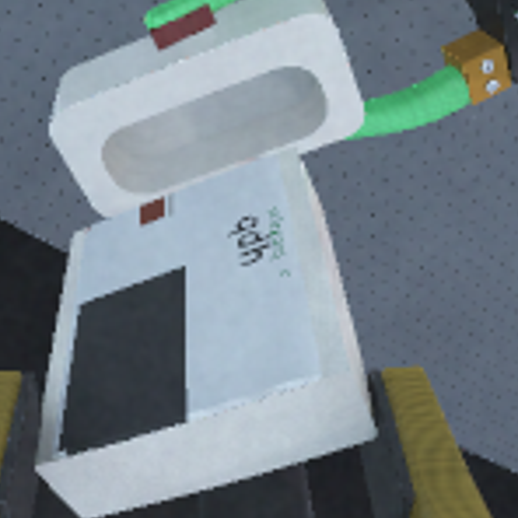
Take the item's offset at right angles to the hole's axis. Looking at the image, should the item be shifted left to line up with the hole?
No
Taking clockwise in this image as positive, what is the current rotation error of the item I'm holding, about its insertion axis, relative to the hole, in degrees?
-2°
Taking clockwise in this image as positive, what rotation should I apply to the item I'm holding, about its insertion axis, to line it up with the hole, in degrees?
+2°
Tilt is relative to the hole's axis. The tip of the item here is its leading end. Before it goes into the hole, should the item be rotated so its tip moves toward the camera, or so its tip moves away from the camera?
It should be rotated so its tip moves toward the camera.
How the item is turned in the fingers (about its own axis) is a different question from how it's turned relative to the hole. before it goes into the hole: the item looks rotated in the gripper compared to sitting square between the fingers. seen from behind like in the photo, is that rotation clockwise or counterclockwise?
counterclockwise
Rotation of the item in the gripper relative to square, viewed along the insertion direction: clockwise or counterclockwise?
Counterclockwise
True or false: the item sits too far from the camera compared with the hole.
True
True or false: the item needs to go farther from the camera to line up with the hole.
False
